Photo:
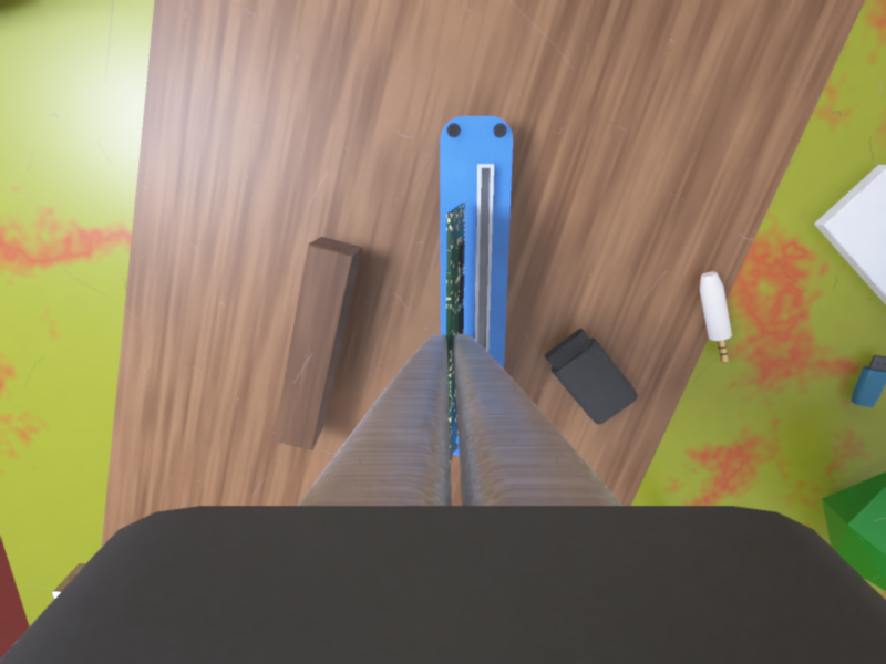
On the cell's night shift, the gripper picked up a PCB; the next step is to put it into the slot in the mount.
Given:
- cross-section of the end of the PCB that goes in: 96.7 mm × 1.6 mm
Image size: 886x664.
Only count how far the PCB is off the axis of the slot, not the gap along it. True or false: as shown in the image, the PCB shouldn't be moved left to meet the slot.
True
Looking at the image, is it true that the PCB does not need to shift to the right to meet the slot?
No
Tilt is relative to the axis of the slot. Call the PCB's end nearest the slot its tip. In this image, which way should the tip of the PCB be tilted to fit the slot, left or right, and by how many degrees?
Left, 8 degrees
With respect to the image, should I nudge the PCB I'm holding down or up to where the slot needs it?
up
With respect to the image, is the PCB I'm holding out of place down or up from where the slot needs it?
down
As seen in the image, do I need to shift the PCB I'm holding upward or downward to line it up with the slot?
upward
